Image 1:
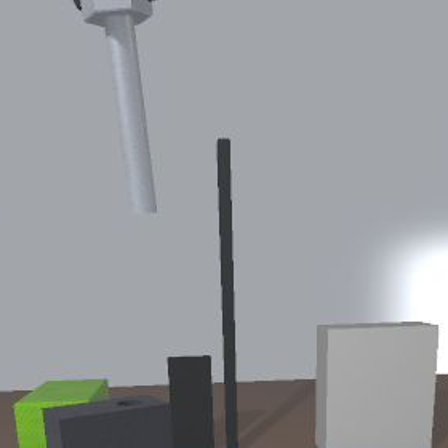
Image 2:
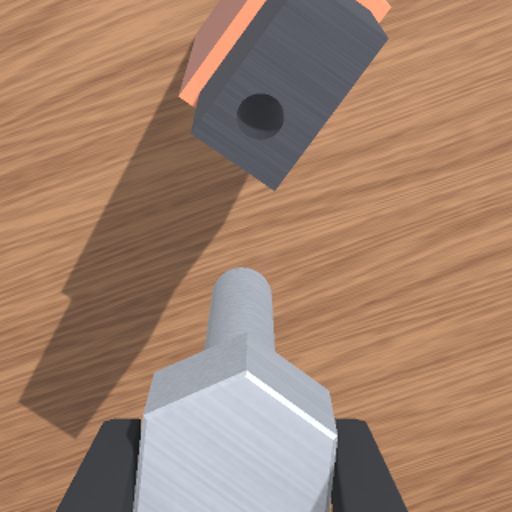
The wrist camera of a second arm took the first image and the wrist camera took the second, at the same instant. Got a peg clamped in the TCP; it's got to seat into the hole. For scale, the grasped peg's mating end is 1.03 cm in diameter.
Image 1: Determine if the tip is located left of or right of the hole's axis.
Right

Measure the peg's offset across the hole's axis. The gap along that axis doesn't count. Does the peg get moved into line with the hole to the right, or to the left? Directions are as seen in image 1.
left

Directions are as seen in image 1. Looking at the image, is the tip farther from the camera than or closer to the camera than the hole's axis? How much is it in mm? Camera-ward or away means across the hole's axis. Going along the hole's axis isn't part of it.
10.4 mm farther

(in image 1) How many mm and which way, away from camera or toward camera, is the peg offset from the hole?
10.4 mm away from the camera.

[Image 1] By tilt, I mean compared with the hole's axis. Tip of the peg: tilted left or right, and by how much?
Right by 4°

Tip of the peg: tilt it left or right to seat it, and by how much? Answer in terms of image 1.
Left by 4°

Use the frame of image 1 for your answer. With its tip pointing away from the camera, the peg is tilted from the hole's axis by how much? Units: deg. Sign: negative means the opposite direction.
7

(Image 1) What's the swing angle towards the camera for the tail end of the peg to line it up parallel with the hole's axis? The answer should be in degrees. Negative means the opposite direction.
-7

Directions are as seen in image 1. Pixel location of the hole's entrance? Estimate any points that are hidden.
(130, 403)

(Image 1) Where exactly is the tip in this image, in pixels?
(144, 213)

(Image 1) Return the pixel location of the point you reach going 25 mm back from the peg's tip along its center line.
(134, 140)

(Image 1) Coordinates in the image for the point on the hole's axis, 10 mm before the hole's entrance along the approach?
(128, 378)

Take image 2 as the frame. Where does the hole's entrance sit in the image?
(260, 116)

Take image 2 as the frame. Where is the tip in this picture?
(241, 297)

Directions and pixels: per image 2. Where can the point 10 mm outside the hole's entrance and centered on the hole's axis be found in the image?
(260, 127)

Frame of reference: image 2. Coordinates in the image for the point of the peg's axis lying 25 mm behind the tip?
(240, 339)

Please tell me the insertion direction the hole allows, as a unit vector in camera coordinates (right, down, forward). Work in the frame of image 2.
[0.00, -0.19, 0.98]

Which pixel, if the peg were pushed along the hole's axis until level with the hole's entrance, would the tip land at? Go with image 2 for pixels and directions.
(244, 177)

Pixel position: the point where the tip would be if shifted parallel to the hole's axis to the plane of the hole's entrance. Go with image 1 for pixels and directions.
(156, 396)

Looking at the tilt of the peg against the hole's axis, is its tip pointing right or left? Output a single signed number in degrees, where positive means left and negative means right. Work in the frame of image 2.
0

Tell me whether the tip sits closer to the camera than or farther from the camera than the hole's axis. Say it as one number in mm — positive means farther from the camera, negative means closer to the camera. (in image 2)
14.5
